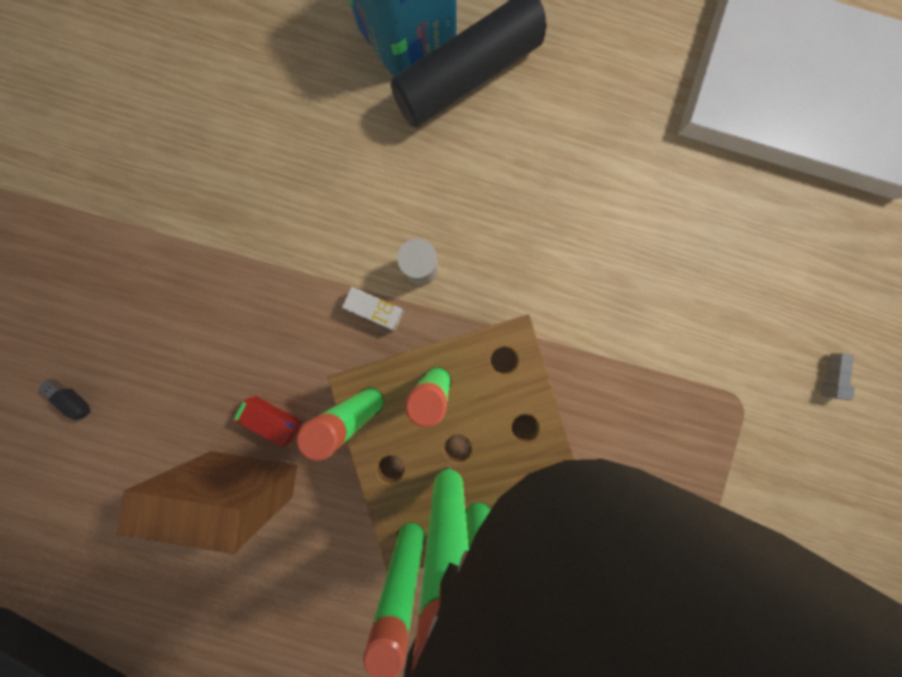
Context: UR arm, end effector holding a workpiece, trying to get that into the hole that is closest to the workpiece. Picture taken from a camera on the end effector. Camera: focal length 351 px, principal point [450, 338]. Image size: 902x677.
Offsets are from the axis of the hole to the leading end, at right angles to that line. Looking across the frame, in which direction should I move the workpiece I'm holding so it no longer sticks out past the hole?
To the right.
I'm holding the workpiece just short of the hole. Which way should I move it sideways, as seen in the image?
Right.
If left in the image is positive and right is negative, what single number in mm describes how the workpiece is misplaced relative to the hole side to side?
+5.0 mm
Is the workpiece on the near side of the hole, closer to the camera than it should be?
No
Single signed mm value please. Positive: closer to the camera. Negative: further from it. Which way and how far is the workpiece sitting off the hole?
-10.6
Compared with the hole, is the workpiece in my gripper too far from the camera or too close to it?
It's too far from the camera.
